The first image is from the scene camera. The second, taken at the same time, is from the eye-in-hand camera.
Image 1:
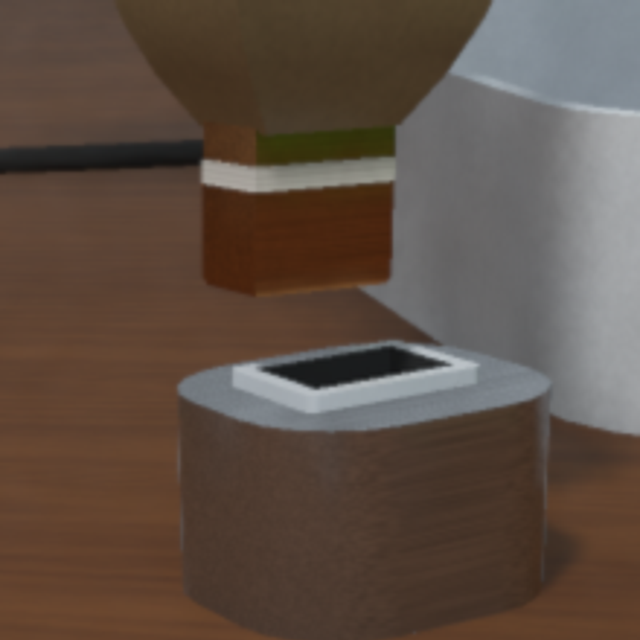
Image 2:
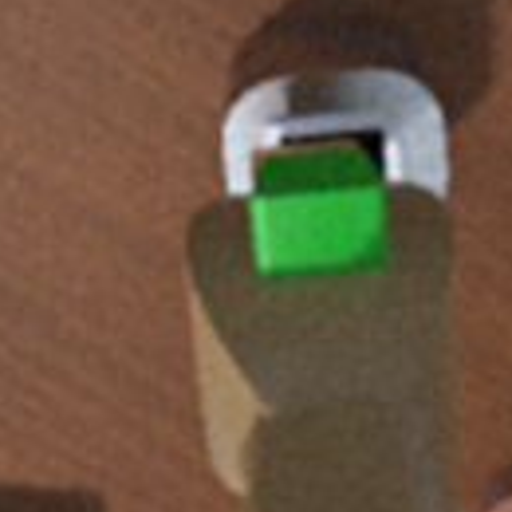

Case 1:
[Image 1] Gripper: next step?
Swing the grasped component's rear end 3° toward the viewer, pivoting on its tip. Shift the grasped component 5.0 mm to the right and 0.7 mm toward the viewer. Then push it straight in.
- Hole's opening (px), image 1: (354, 366)
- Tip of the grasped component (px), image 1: (296, 284)
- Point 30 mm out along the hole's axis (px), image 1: (357, 4)
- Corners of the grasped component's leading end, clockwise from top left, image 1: (207, 284), (333, 271), (386, 283), (256, 297)
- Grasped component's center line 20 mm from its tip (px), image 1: (300, 41)
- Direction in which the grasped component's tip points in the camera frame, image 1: [0.03, 0.94, 0.33]
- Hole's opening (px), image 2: (333, 163)
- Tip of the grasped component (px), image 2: (304, 172)
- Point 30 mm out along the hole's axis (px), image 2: (346, 302)
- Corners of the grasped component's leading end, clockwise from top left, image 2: (252, 148), (352, 138), (356, 196), (257, 205)
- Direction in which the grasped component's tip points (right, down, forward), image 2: [-0.04, -0.34, 0.94]
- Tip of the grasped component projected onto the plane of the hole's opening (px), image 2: (303, 144)
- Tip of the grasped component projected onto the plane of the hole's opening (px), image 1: (296, 366)

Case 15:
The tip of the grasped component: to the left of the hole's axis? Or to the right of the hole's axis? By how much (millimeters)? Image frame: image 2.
Left, 3.8 mm
